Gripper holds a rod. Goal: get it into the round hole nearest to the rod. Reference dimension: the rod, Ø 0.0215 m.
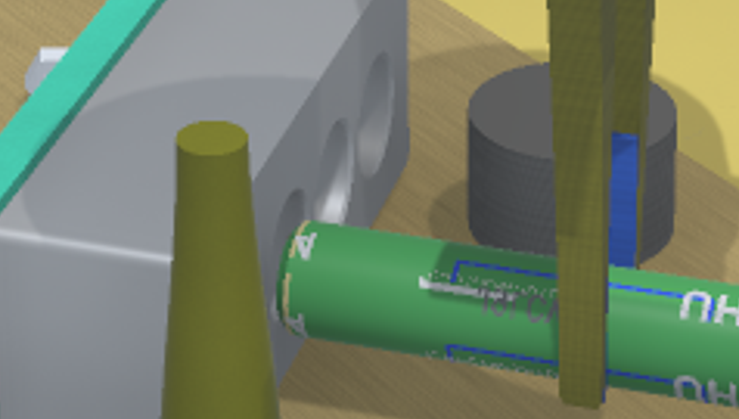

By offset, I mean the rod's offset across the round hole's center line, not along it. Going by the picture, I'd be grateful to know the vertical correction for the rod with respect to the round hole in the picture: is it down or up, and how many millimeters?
Up, 3 mm
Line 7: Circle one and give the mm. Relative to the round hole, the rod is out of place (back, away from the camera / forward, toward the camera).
Forward, toward the camera, 6 mm
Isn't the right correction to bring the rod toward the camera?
No
